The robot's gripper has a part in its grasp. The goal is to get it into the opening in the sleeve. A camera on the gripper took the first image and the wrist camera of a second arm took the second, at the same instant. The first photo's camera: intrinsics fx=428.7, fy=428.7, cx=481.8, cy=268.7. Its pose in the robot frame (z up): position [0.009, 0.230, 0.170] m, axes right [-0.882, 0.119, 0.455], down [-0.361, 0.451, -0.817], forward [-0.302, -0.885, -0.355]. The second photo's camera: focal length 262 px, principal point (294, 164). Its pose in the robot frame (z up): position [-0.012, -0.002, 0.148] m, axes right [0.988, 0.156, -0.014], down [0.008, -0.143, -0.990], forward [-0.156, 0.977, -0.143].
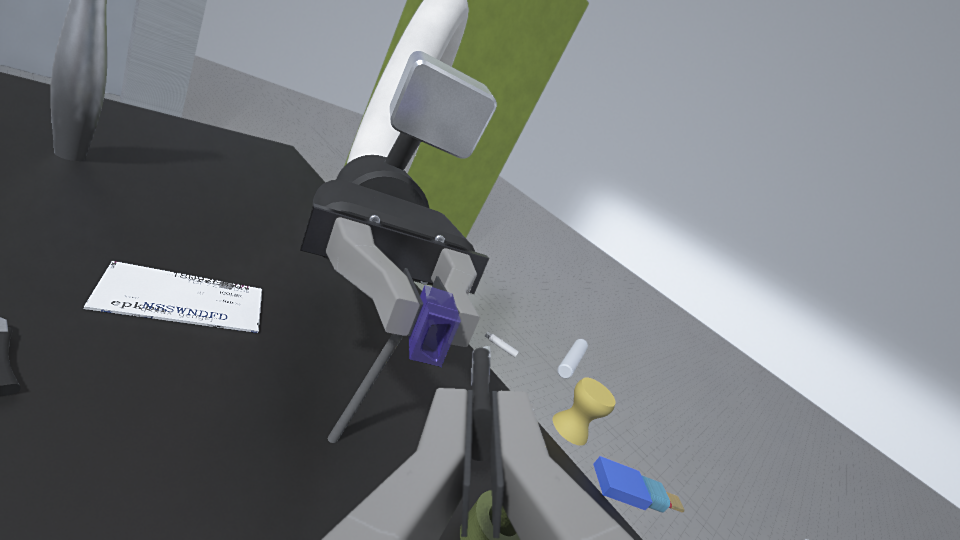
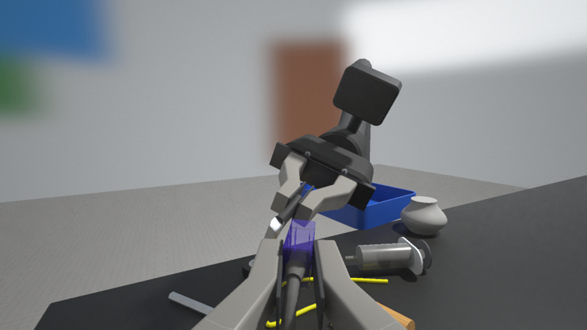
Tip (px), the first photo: (480, 359)
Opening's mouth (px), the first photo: (435, 341)
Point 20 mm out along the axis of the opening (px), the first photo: (440, 376)
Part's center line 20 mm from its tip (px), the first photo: (480, 393)
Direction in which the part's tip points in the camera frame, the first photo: [-0.01, -0.29, 0.96]
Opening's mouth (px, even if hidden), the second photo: (303, 236)
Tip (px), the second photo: (269, 235)
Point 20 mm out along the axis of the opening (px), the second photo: (307, 216)
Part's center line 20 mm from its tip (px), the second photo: (284, 217)
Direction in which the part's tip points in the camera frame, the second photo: [-0.33, 0.24, -0.91]
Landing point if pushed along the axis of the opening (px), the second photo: (269, 235)
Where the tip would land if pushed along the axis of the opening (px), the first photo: (480, 357)
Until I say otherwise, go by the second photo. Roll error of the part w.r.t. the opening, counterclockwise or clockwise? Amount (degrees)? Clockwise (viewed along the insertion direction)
19 deg counterclockwise
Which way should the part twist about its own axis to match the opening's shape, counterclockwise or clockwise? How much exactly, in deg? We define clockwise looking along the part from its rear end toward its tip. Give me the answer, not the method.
19 deg clockwise
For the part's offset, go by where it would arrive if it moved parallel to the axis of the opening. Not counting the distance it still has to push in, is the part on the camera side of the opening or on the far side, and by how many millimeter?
On the far side, 6.0 mm.
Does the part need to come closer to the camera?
Yes.
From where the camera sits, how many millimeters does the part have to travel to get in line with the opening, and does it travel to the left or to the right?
15.5 mm, to the right
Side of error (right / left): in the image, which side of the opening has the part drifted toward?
Left
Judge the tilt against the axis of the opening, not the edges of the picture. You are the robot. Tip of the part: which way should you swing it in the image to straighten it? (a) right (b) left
a
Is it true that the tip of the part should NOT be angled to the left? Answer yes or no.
yes
